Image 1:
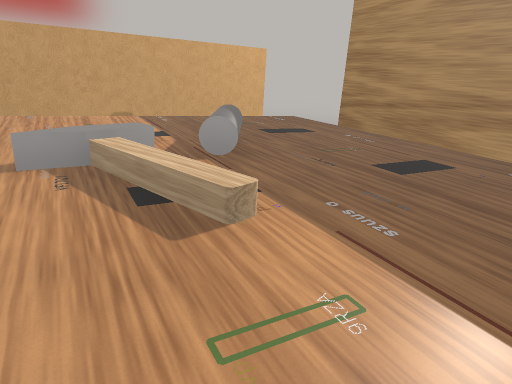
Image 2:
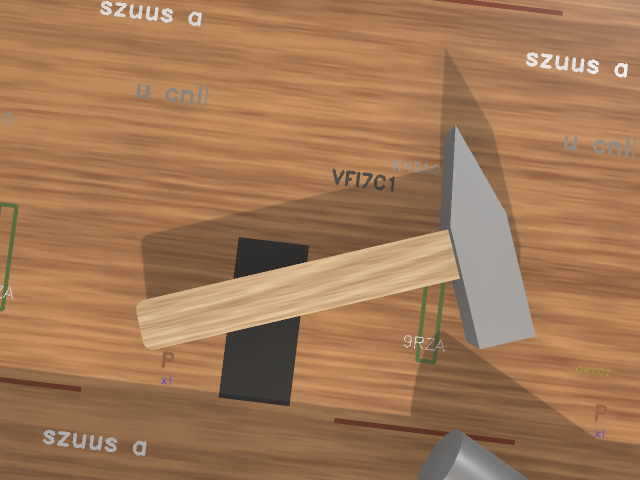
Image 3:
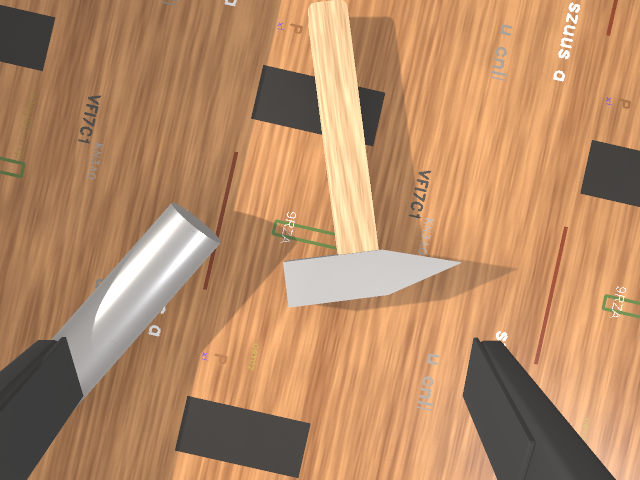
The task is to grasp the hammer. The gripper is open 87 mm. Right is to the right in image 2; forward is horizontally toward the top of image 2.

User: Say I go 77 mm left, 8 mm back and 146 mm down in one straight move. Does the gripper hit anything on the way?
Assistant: No
